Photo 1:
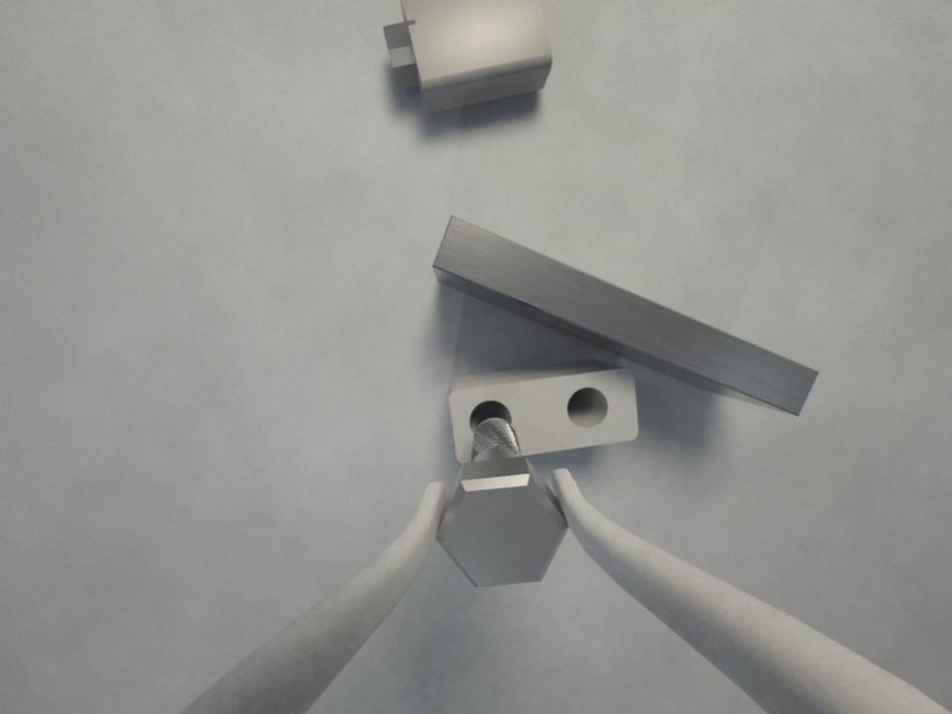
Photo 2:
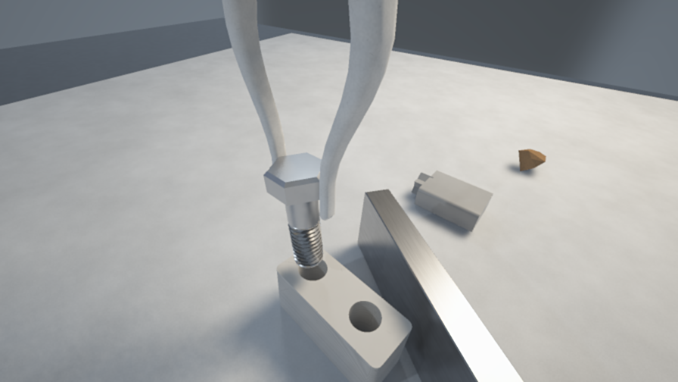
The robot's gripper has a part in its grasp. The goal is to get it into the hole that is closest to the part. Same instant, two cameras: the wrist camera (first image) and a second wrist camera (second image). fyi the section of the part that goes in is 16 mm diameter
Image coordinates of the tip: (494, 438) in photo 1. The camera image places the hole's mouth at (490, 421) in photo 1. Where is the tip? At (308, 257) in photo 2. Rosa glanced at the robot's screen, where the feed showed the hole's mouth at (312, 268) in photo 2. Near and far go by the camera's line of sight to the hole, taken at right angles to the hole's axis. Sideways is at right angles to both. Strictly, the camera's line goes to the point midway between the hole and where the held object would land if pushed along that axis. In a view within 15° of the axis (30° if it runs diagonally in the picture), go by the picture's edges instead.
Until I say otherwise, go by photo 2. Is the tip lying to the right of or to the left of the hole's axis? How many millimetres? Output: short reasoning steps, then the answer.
Tip at (308, 257), hole at (312, 268)
Gap along the axis ≈ 12.0 mm
Pushed straight in, it lands at (308, 271)
Its miss has a component of 4.0 px left
Scale that way ≈ 1.79 px/mm
Offset = 4.0 / 1.79 = 2.2 mm
So: Left, 2.2 mm

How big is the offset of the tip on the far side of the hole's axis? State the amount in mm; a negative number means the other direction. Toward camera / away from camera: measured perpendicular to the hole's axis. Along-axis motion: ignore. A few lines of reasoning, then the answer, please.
Photo 2: tip at (308, 257), hole at (312, 268)
Photo 1: tip at (494, 438), hole at (490, 421)
Let g be the gap along the axis, d the offset away from photo 2's camera, and s the offset to the right in photo 2
s ≈ -2.2 mm
In photo 2 it looks 5.8 mm out along the axis: 0.61 g + 0.79 d + 0.01 s = 5.8
In photo 1 it looks 6.1 mm out along the axis: 0.29 g - 0.79 d - 0.54 s = 6.1
Solving: g = 11.9 mm, d = -1.8 mm
So: -1.8

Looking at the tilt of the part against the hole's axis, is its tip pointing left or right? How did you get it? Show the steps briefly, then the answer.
Tip at (308, 257)
50 mm back along its center line: (298, 178)
If it were straight, that would be at (309, 181)
The difference has a component of 10.9 px left
At about 2.32 px/mm, that's 10.9 / 2.32 = 4.7 mm
Its back end leans asin(4.7 / 50) = 5° that way, so its tip points right
So: Right

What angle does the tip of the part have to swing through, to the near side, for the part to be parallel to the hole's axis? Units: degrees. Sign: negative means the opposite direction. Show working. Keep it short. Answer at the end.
If it were straight, the part would be seen about 40° from end-on
It's seen about 43° from end-on
Its back end leans 43 - 40 = 3° to the far side, so its tip points to the near side
So: -3
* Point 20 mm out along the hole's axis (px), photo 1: (496, 437)
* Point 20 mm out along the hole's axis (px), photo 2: (313, 244)
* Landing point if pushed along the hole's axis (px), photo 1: (491, 428)
